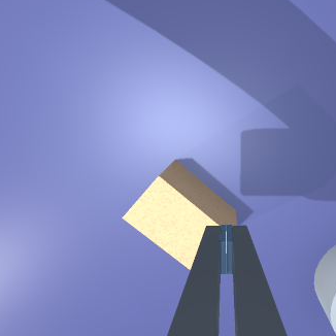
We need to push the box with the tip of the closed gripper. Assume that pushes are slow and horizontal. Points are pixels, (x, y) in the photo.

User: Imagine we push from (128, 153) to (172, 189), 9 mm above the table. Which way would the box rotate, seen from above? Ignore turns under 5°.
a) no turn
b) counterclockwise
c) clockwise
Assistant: a
